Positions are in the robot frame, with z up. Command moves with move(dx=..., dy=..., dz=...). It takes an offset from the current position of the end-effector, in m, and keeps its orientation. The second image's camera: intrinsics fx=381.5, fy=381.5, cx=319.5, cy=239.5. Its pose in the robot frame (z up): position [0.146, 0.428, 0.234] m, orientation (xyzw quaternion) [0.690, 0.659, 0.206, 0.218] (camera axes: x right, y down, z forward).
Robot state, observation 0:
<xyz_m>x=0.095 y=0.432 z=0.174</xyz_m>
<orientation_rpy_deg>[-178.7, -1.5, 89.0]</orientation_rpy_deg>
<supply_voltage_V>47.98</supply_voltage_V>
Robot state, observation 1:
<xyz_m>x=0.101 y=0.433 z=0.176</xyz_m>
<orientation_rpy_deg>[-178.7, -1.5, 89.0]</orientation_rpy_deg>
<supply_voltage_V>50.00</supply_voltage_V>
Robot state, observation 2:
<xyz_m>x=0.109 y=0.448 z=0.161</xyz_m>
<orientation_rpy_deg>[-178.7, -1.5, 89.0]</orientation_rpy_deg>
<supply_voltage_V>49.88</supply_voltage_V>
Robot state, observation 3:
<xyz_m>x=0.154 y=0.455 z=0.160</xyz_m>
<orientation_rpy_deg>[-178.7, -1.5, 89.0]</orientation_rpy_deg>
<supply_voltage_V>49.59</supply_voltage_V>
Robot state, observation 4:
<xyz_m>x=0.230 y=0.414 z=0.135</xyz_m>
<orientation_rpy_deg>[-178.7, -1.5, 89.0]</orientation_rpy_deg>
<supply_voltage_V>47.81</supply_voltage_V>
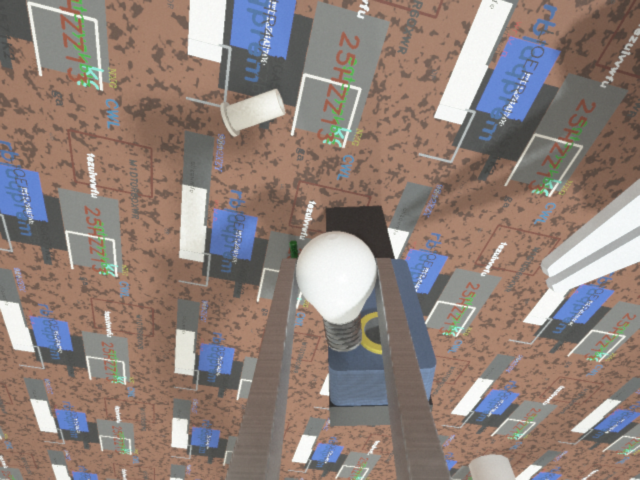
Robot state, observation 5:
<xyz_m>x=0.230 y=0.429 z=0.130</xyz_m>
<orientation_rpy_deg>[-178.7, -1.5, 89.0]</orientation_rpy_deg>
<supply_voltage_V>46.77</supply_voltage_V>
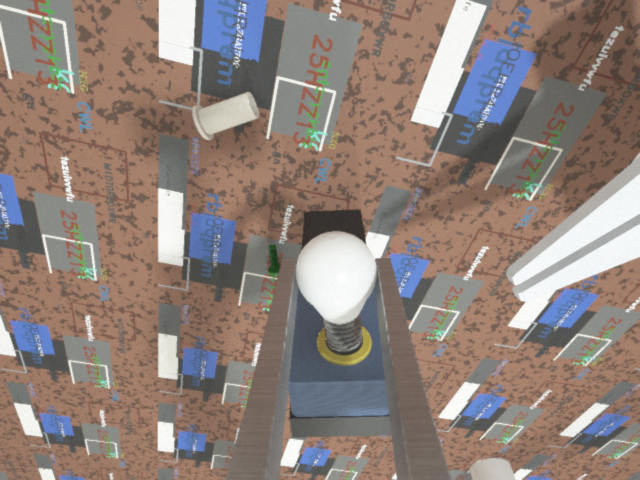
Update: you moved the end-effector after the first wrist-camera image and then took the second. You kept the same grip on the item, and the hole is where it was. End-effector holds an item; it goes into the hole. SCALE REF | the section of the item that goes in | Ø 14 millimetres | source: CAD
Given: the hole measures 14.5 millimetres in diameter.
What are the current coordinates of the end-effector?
x=0.230 y=0.429 z=0.130

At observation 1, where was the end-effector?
x=0.101 y=0.433 z=0.176

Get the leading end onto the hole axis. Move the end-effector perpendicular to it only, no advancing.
move(dx=0.000, dy=0.000, dz=-0.001)
